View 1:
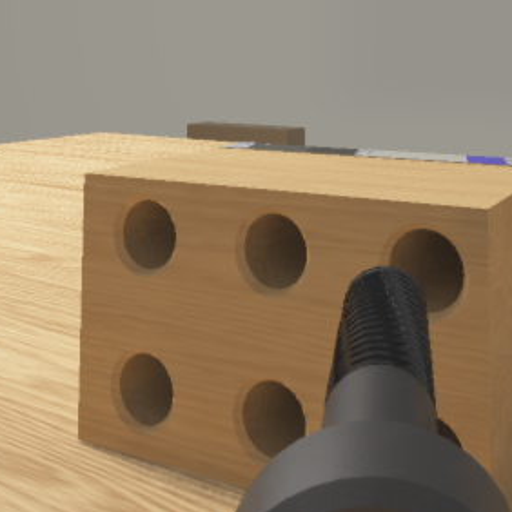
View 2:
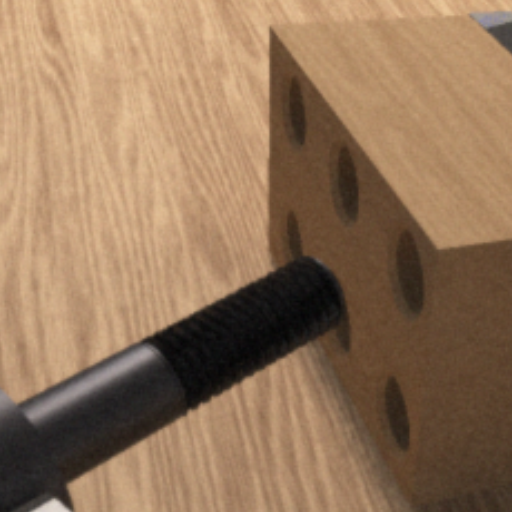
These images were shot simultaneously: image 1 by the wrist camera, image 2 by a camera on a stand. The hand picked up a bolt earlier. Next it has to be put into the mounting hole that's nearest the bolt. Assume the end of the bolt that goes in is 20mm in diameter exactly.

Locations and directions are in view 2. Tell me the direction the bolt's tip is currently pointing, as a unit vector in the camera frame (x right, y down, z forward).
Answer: [0.64, -0.45, 0.63]
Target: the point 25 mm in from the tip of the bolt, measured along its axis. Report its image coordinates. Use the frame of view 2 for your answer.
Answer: [241, 334]
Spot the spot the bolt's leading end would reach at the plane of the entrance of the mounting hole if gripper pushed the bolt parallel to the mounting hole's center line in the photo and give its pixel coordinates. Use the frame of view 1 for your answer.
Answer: [421, 280]
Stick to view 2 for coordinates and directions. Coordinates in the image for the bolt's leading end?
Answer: [320, 290]
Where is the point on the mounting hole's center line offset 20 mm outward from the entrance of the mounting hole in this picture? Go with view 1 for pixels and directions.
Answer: [390, 294]
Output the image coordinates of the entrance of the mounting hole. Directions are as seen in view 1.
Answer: [422, 272]
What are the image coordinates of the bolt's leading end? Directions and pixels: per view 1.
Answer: [384, 306]
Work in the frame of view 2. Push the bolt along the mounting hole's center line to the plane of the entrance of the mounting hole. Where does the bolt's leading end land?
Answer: [403, 278]
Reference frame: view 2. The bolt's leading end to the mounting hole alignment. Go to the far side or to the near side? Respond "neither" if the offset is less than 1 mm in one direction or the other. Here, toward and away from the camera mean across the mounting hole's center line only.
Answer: near side
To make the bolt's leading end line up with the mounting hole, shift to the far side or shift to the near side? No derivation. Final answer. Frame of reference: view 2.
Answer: near side
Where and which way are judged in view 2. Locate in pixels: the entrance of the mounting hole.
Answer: [404, 272]
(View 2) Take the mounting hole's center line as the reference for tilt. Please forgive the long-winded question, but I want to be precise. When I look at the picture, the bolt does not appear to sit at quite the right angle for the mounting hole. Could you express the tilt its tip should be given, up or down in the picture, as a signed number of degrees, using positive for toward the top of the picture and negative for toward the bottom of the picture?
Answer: -17°
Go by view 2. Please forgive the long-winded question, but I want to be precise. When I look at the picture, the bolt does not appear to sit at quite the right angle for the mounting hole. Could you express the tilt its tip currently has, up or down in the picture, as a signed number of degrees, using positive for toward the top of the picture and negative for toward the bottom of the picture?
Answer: +17°
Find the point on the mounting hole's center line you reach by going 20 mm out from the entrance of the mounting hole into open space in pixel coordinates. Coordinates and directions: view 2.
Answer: [329, 283]
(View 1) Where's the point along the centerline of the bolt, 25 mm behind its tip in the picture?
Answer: [382, 355]
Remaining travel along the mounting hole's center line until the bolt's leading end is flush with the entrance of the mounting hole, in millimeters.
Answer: 22.0 mm
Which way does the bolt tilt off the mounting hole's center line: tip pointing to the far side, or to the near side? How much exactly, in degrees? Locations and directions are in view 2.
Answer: far side, 18°
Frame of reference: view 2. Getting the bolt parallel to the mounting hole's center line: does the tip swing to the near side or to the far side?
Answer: near side
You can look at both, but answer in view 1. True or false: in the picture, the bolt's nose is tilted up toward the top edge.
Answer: True
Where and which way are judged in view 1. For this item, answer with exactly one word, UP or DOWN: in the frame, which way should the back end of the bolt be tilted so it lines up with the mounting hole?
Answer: UP
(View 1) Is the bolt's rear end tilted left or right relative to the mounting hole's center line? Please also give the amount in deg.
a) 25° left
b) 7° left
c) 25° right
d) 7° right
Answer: c
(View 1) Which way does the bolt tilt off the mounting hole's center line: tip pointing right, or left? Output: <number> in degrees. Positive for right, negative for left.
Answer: -25
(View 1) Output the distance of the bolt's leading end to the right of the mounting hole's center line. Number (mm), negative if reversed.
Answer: -0.5
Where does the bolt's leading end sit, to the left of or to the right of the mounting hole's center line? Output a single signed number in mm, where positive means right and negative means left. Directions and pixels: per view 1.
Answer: -0.5
